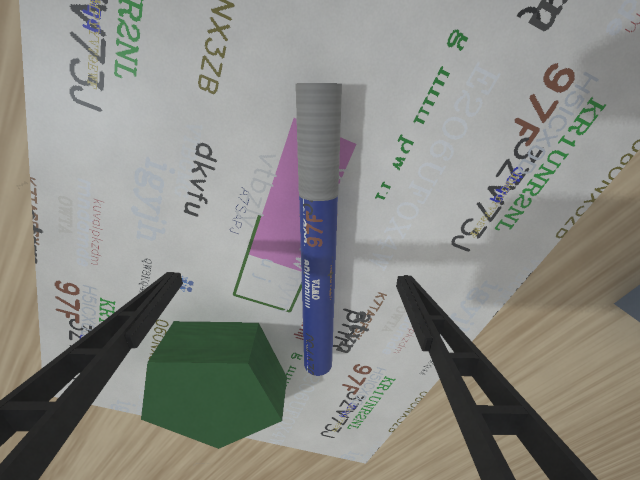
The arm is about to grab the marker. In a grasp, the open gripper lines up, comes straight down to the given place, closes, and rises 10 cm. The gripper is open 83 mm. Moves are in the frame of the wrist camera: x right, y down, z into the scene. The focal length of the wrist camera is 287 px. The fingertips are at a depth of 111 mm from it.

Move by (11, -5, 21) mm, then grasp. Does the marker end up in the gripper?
Yes

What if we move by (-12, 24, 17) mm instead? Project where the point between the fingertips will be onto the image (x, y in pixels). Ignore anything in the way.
(266, 327)
